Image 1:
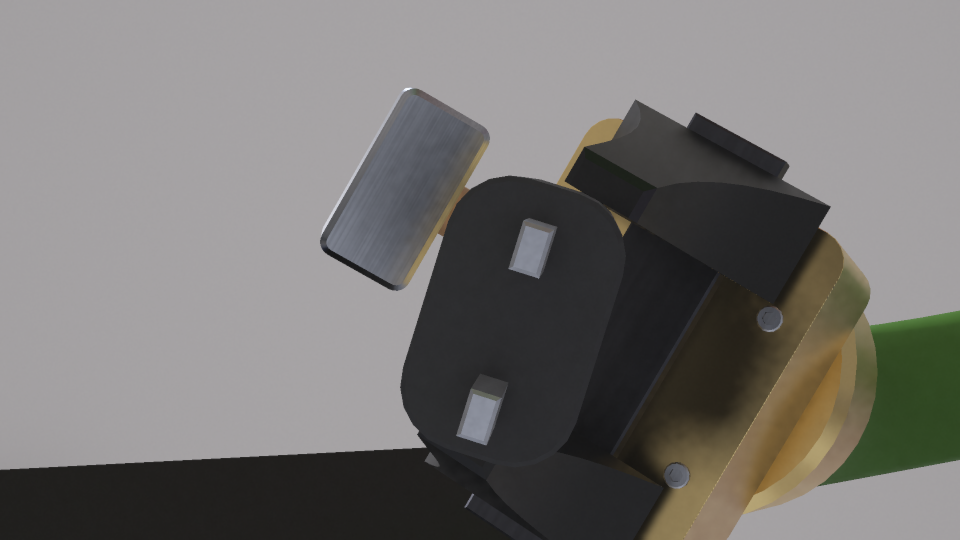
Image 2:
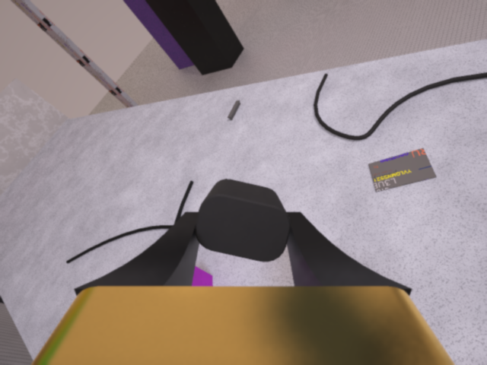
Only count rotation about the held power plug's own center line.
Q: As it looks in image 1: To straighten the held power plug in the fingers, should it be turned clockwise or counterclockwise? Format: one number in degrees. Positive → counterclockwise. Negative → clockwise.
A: -13
